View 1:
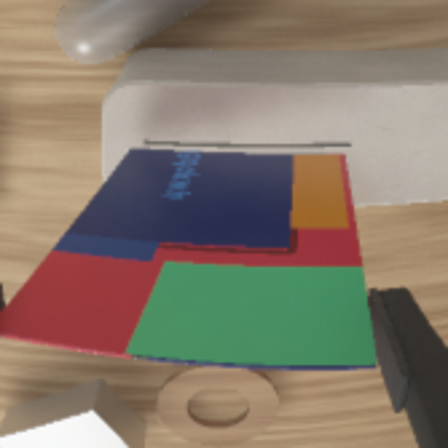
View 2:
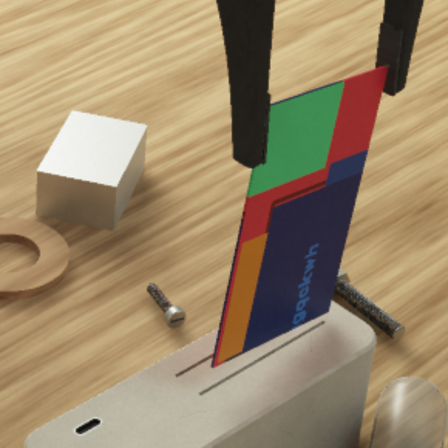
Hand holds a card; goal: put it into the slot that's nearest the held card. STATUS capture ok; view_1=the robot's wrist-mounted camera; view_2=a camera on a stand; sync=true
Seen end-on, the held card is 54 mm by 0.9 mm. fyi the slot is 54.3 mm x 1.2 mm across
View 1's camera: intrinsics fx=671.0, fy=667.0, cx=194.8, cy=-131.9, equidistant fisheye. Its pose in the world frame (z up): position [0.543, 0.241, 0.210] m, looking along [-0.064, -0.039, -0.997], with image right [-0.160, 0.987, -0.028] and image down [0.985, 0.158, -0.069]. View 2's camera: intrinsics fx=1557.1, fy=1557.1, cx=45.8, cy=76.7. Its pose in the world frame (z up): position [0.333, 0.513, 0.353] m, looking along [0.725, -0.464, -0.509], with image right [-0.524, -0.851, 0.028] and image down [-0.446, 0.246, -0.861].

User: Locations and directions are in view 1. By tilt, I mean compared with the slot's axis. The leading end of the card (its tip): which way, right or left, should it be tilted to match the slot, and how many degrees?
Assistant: Left, 7°
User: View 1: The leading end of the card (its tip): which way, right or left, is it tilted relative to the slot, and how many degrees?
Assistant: Right, 7°
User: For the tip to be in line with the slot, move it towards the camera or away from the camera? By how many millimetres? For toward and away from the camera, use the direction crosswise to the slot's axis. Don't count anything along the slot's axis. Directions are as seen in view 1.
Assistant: 0 mm
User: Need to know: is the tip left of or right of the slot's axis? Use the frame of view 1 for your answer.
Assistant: left
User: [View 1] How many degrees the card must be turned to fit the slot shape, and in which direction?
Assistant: 2° clockwise
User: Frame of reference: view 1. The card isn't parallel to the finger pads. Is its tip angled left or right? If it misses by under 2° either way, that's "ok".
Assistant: right
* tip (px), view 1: (236, 153)
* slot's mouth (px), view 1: (248, 145)
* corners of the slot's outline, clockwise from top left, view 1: (147, 140), (348, 142), (347, 146), (147, 144)
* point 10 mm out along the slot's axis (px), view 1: (250, 159)
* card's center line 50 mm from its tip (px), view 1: (209, 245)
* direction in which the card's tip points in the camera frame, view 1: [0.16, 0.07, 0.99]
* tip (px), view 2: (271, 339)
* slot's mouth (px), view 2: (263, 356)
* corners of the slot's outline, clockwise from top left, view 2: (200, 391), (320, 322), (323, 324), (203, 394)
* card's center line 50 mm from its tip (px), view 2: (304, 196)
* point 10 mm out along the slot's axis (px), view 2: (267, 331)
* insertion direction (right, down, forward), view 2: [-0.03, 0.86, 0.51]
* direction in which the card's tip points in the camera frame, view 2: [-0.12, 0.89, 0.43]
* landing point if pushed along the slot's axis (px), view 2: (270, 351)
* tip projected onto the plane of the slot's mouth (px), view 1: (235, 147)
